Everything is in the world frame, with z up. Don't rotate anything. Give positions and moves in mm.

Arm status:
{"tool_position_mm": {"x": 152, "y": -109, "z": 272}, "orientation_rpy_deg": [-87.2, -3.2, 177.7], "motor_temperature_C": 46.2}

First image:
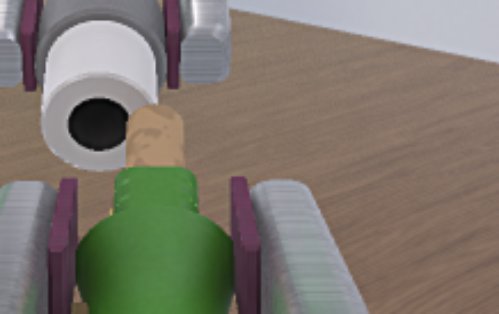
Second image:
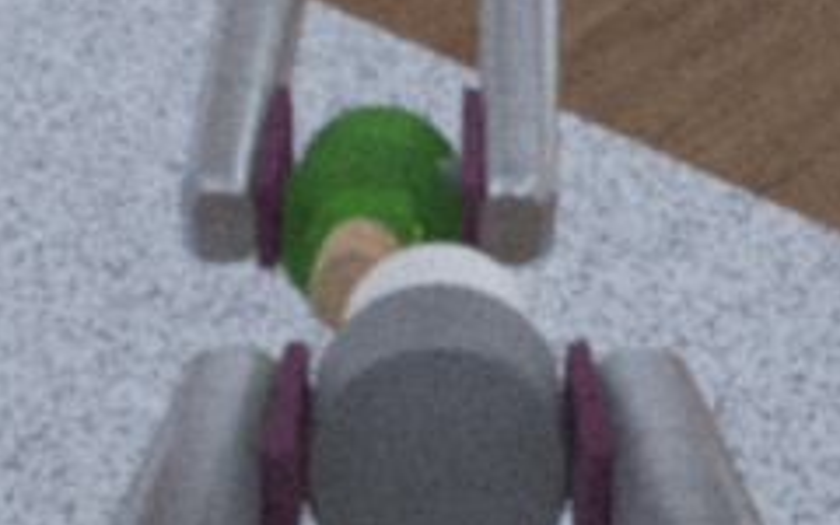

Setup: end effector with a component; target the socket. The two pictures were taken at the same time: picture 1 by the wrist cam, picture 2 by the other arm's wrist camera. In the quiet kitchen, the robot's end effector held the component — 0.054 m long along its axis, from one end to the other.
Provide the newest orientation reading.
[-87.2, -3.2, 177.7]
